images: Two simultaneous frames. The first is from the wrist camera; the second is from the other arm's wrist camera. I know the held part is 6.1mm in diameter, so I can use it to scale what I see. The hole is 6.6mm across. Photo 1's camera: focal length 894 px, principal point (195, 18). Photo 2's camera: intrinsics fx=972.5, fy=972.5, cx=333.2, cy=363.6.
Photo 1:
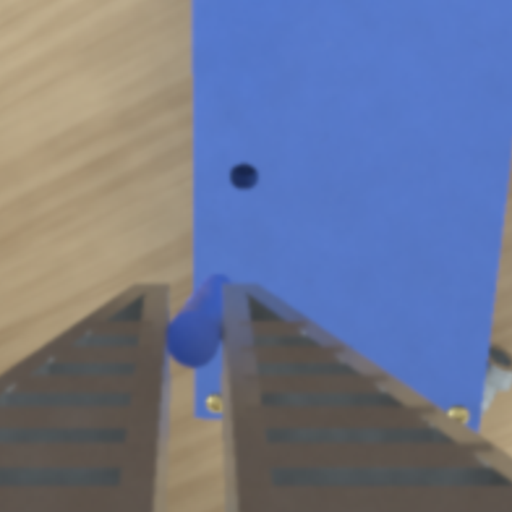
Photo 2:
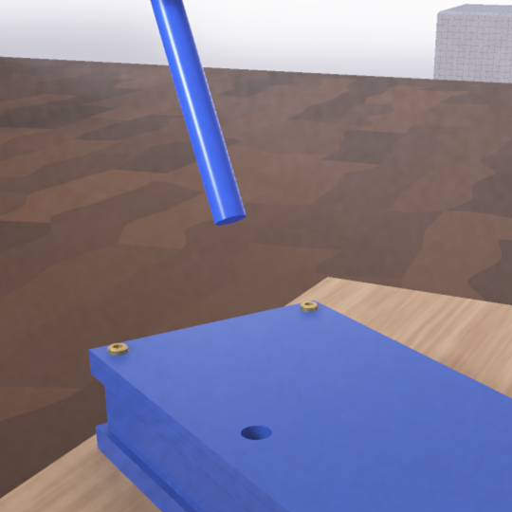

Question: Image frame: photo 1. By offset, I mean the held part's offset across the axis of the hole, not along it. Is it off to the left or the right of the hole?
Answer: left
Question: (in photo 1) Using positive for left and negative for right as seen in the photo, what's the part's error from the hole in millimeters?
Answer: +3.7 mm
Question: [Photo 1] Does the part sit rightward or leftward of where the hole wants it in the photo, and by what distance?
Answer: Leftward, 3.7 mm
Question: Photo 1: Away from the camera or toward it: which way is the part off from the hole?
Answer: toward
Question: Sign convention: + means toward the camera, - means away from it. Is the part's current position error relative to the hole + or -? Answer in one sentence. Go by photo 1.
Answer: The error is +.
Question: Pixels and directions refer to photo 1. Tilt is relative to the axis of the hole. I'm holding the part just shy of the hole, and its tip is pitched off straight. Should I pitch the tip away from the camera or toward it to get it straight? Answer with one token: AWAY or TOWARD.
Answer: TOWARD
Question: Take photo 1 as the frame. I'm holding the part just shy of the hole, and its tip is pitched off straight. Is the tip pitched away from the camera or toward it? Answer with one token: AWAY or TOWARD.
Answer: AWAY
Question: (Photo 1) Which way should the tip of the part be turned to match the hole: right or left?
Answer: Left
